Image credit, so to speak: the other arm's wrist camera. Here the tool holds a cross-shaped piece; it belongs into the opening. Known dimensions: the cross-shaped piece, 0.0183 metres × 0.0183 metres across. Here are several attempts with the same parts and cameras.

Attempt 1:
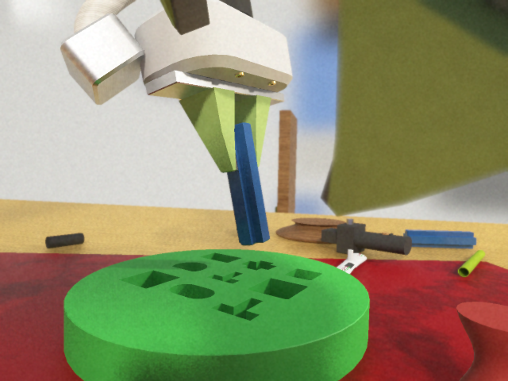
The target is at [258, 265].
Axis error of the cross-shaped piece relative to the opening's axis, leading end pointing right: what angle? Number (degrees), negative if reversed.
11

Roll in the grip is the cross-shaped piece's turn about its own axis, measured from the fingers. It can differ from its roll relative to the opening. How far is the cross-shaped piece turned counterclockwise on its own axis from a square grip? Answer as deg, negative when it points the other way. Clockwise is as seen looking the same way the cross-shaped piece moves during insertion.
0

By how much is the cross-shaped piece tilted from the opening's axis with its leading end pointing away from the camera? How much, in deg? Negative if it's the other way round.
1
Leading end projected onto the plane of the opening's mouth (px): [254, 266]

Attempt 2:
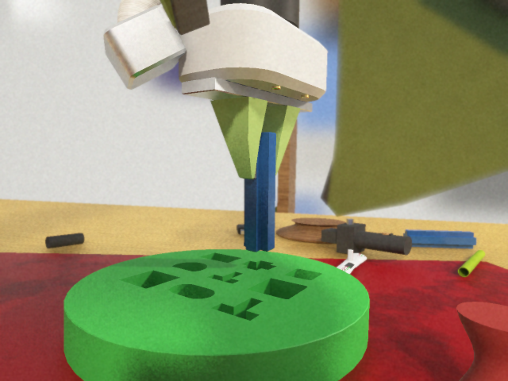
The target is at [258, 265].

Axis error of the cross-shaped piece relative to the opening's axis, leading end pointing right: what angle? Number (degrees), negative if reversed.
1

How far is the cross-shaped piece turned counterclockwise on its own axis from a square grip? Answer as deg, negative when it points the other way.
0

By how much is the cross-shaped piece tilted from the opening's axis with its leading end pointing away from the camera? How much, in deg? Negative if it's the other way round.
5
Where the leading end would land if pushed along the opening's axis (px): [258, 264]

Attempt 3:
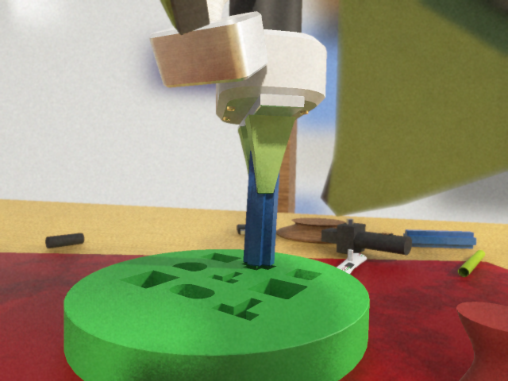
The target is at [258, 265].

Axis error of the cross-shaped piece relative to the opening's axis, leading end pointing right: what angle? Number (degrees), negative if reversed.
-2

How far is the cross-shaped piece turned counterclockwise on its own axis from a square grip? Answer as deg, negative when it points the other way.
-31

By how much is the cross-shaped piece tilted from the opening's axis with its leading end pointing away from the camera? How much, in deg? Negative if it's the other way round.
-5
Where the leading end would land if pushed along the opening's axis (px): [258, 265]

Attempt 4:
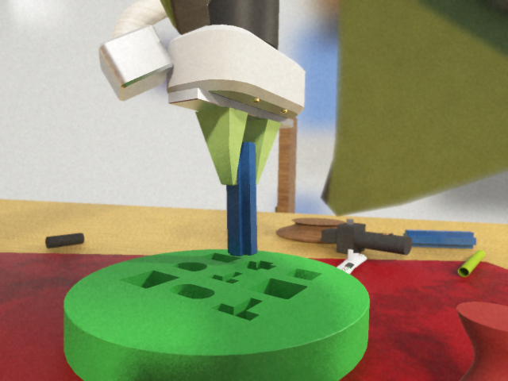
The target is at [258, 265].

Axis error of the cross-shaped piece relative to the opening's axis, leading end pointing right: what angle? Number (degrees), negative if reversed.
2

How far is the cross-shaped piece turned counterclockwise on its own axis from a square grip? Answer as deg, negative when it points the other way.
4

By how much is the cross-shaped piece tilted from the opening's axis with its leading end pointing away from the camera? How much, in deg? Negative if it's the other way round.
-2
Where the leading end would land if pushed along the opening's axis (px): [242, 261]

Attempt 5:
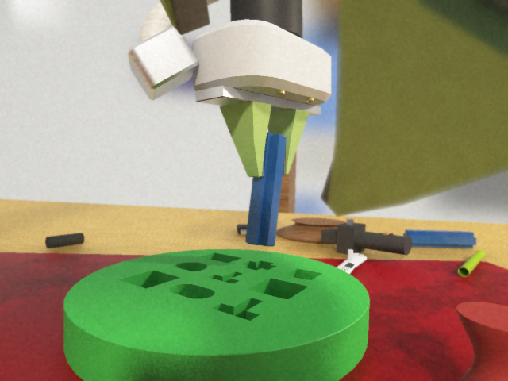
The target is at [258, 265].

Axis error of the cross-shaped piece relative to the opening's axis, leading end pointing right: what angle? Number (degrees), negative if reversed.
-5

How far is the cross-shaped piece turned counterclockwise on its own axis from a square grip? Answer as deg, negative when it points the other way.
0

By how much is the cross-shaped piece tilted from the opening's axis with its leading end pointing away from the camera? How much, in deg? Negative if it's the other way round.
-8
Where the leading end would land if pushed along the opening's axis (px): [259, 263]

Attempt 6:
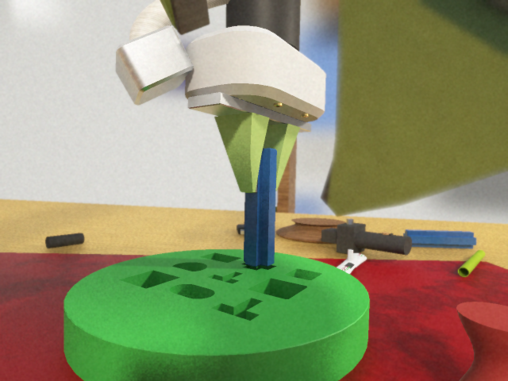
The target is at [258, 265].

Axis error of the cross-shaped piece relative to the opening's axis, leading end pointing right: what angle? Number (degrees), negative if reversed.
0

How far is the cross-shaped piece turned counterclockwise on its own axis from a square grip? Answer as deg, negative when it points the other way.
0

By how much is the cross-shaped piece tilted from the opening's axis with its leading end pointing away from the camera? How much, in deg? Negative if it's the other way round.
0
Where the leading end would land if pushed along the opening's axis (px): [258, 265]

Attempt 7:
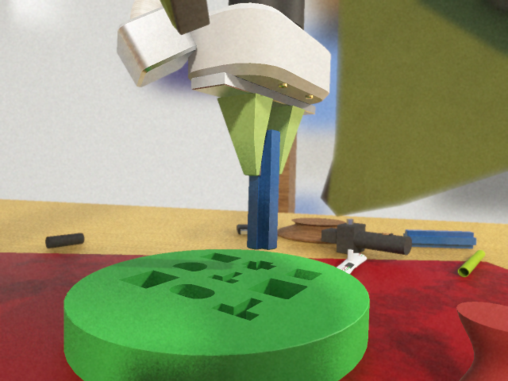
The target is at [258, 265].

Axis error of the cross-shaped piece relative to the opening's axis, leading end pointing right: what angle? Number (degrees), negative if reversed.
0

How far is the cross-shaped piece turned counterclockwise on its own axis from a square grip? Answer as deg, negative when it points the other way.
-10

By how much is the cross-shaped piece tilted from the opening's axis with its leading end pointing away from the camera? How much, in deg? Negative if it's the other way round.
-3
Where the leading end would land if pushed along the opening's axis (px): [261, 266]

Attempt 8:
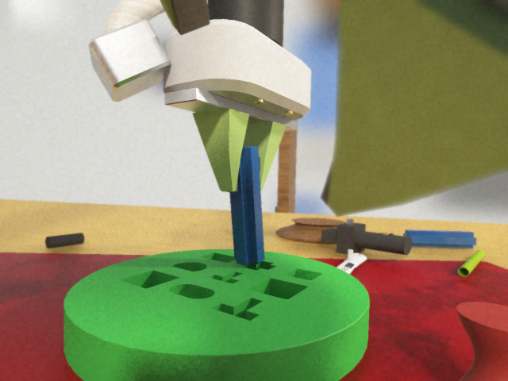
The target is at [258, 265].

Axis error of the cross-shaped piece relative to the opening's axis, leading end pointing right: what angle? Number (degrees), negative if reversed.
5

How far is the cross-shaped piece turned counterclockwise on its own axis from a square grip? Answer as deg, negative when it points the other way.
0

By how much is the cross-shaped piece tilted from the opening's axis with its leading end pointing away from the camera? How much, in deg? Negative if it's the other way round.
8
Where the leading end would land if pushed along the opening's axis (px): [249, 263]
